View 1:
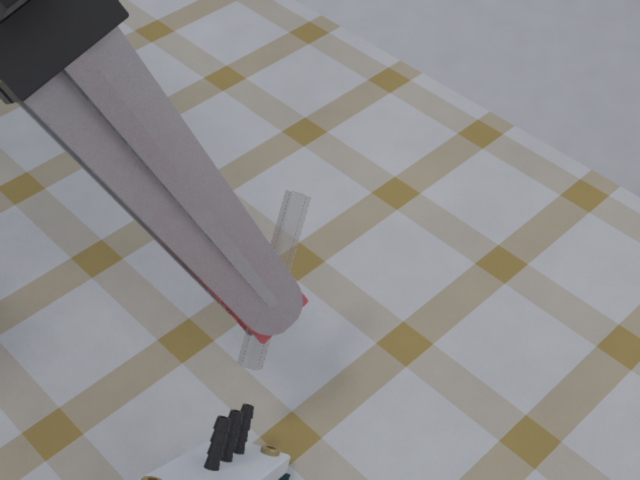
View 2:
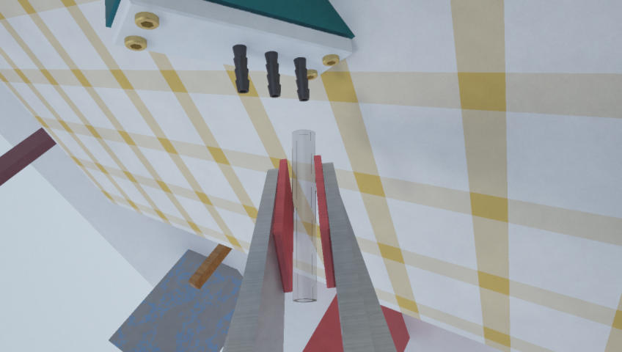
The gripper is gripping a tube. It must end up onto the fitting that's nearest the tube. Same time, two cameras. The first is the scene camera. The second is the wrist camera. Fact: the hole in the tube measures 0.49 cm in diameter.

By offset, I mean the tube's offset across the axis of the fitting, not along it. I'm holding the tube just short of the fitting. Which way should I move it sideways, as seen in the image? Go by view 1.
Right.

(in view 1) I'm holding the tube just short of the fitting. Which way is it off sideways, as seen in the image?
Left.

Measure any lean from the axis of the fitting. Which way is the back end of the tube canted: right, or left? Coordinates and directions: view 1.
It's canted right.

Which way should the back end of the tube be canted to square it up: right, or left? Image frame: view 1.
It should be canted left.

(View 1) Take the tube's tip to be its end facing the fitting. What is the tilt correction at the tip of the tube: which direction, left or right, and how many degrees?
Right, 2°

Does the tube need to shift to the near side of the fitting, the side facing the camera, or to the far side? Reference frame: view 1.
far

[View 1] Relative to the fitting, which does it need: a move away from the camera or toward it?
away

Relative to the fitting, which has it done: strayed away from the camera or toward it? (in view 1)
toward

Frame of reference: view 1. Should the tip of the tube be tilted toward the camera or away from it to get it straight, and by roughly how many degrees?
Toward the camera, 5°
